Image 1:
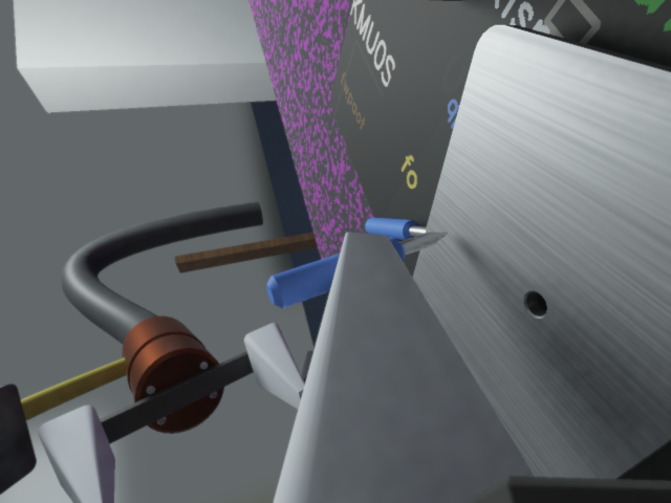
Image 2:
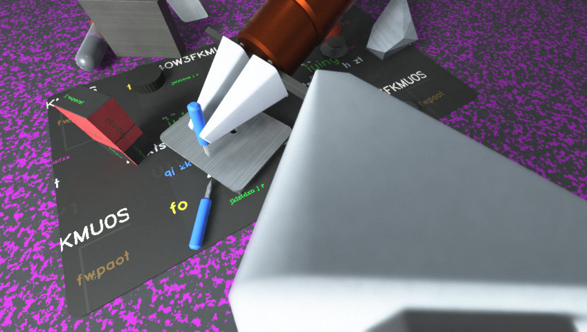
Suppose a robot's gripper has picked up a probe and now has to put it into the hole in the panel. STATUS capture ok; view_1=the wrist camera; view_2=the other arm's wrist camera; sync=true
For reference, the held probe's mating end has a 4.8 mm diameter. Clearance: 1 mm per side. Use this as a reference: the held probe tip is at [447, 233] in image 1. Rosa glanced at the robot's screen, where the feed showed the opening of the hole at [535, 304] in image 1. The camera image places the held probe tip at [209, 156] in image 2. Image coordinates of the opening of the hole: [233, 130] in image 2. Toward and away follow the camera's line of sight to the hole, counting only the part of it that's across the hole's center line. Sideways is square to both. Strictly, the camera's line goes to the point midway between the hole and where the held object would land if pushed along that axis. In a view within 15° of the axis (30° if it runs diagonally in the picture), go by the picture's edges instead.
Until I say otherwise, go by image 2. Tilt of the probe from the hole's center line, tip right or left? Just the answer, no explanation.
Left
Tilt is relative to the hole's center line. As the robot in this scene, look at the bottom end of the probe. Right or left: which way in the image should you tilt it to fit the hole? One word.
right
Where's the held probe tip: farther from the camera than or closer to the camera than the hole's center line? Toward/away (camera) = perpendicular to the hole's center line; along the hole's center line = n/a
Closer
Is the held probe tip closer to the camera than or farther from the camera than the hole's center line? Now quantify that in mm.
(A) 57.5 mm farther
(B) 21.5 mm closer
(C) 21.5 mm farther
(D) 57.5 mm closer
B
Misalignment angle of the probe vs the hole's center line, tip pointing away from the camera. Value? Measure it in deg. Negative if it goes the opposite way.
-1
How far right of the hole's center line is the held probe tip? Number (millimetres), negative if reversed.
-32.6
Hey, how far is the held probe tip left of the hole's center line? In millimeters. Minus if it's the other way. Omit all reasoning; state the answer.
32.6
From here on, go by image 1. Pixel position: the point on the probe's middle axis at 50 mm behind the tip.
[319, 277]
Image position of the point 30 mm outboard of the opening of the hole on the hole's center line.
[444, 331]
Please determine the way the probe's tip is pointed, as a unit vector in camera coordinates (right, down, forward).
[0.88, -0.29, 0.37]
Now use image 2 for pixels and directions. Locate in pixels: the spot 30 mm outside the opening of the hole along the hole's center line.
[226, 110]
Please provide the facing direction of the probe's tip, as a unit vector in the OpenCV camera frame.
[-0.11, 0.57, 0.82]
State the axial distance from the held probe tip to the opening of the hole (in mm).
1.7 mm
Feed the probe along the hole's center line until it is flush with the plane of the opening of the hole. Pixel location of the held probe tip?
[209, 157]
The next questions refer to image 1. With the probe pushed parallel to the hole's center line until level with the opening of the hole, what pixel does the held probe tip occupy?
[451, 232]
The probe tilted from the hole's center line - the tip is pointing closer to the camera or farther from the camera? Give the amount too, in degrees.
Farther, 3°
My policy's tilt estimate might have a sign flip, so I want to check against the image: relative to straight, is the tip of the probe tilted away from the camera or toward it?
The tip is tilted away from the camera.
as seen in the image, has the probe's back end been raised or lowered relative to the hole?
it's been lowered.
